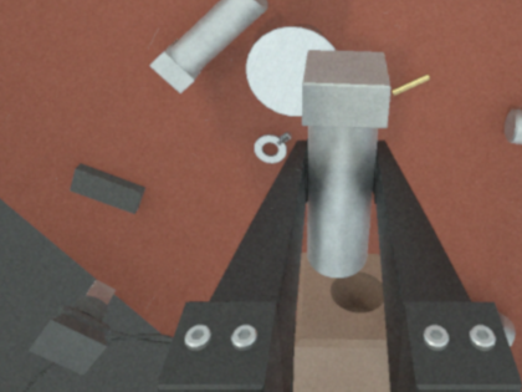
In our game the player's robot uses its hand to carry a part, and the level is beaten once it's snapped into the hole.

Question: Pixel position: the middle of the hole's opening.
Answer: (358, 291)
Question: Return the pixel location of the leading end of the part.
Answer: (337, 256)
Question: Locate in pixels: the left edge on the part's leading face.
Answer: (310, 254)
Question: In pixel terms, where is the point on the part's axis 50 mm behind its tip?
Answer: (342, 148)
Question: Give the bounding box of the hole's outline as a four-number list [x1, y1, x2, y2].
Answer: [330, 271, 385, 312]
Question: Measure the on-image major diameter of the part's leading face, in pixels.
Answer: 53 px
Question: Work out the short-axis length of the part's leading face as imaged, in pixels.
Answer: 40 px
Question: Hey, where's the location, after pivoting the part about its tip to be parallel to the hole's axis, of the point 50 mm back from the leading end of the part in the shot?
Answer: (344, 140)
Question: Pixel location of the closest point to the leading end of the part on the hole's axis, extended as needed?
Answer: (361, 245)
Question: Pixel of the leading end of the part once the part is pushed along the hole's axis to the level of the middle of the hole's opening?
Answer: (334, 302)
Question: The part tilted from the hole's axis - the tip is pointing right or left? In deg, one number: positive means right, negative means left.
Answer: 0
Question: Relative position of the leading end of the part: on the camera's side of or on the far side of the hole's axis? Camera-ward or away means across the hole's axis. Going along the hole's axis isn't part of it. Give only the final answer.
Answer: Camera's side
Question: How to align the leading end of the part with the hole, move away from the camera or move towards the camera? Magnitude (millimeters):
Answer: Away, 7.5 mm
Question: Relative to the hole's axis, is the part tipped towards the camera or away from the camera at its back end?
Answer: Towards
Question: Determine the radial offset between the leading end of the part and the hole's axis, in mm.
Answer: 12.0 mm
